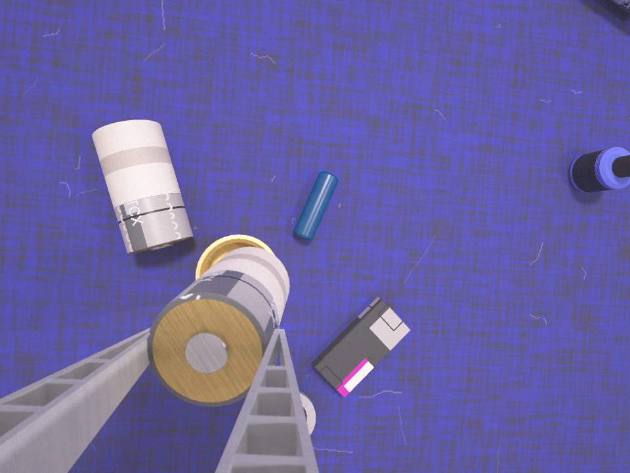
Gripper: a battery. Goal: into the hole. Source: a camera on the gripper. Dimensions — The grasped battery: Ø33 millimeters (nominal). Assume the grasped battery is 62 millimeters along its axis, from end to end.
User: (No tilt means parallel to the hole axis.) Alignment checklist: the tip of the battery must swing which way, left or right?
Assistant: left

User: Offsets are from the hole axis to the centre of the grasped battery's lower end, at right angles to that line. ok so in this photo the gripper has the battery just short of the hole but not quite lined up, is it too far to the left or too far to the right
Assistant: too far to the right

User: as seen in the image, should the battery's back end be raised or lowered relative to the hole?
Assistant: it should be raised.

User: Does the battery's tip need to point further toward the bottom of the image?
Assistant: Yes

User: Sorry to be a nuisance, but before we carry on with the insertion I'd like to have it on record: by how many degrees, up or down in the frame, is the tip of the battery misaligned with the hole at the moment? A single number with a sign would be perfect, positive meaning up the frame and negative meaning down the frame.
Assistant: +10°
